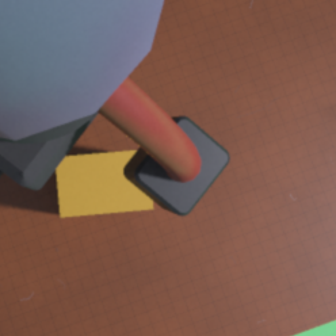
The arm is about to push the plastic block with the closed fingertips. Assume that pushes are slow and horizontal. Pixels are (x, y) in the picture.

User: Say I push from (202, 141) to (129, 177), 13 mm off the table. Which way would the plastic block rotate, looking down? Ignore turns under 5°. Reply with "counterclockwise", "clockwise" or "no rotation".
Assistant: no rotation
